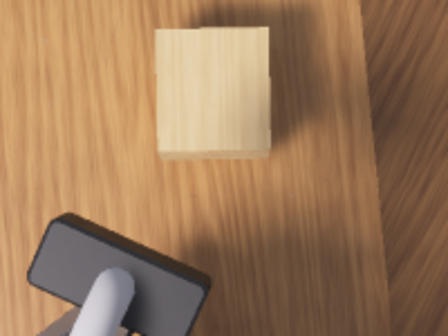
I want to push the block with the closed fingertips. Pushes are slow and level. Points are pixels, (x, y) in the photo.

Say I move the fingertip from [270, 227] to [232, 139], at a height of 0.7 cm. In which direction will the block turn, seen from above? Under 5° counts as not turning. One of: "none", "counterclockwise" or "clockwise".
none
